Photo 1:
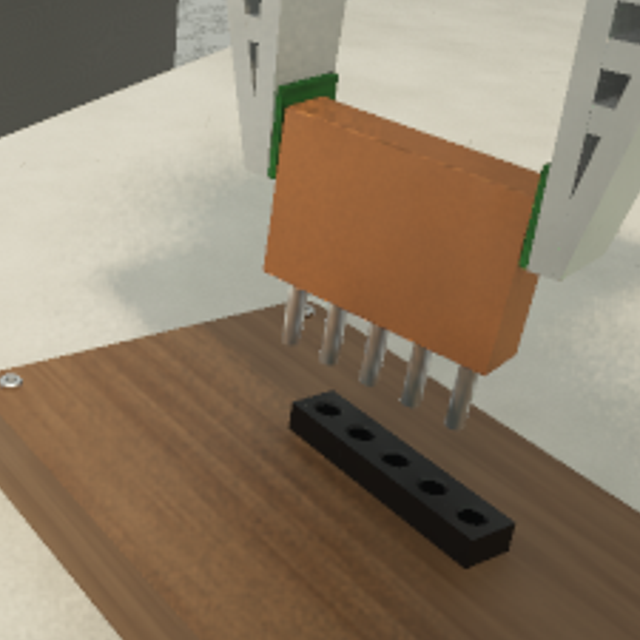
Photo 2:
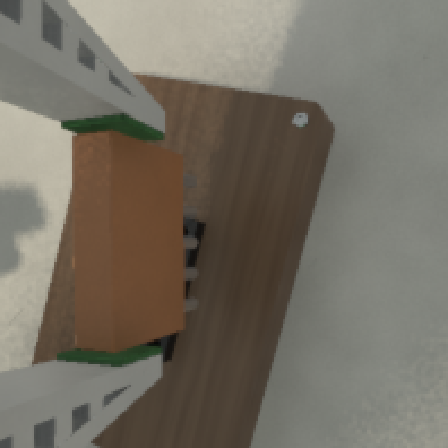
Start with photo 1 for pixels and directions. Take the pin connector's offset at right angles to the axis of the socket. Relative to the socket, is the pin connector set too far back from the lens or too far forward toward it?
Too far back from the lens, 14.7 mm.
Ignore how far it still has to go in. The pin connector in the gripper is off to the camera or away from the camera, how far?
Away from the camera, 14.7 mm.
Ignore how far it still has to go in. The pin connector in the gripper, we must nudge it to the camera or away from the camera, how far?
To the camera, 14.7 mm.
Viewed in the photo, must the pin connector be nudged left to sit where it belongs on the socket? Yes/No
No
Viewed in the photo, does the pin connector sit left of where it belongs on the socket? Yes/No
Yes
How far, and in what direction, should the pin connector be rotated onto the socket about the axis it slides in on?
15 degrees clockwise
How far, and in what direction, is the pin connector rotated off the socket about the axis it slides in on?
15 degrees counterclockwise
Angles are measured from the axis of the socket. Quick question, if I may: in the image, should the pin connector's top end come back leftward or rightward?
It should come back 2° leftward.
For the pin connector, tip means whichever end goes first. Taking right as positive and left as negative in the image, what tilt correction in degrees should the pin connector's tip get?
2°
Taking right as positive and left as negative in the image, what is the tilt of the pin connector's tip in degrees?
-2°
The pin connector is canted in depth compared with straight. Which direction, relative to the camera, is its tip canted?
Away from the camera
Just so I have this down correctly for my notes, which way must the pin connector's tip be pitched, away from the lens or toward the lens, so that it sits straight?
Toward
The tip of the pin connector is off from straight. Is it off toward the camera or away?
away
